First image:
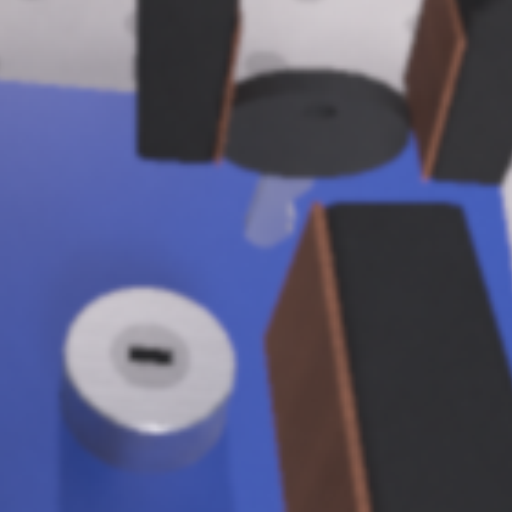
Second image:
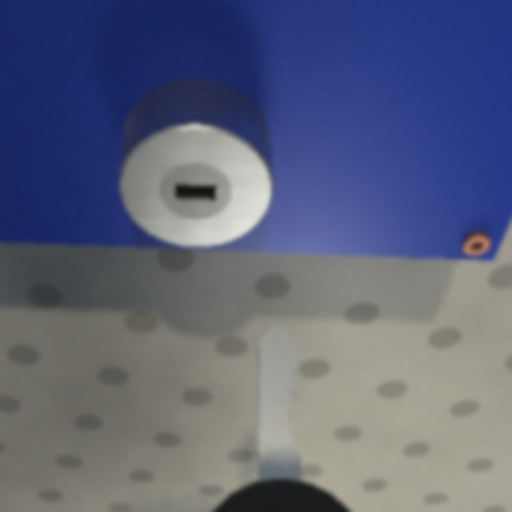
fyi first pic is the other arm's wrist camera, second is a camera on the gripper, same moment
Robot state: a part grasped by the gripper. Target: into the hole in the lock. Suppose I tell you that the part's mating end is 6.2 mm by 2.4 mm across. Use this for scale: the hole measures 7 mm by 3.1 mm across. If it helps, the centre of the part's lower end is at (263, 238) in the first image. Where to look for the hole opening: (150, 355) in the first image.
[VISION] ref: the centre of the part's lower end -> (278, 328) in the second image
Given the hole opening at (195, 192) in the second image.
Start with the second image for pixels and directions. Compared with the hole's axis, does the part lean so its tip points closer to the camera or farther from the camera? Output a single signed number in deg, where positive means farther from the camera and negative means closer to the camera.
-16
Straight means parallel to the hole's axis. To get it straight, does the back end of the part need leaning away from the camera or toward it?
Toward the camera
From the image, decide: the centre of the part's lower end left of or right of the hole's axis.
right
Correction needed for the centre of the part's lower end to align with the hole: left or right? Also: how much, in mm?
left, 13 mm
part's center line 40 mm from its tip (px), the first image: (314, 111)
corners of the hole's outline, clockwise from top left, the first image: (127, 345), (173, 349), (172, 366), (127, 362)
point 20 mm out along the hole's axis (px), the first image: (164, 274)
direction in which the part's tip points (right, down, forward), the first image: [0.00, 0.50, 0.87]
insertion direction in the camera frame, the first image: [-0.02, 0.72, 0.69]
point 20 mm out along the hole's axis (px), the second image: (194, 280)
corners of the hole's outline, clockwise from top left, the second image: (175, 183), (216, 185), (215, 200), (175, 198)
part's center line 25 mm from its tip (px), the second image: (280, 489)
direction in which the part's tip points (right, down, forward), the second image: [0.00, -0.97, 0.25]
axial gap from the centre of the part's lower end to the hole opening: 30 mm
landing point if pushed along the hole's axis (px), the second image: (271, 192)
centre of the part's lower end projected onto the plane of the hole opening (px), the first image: (235, 361)
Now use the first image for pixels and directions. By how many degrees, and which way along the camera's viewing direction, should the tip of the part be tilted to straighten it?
16° toward the camera
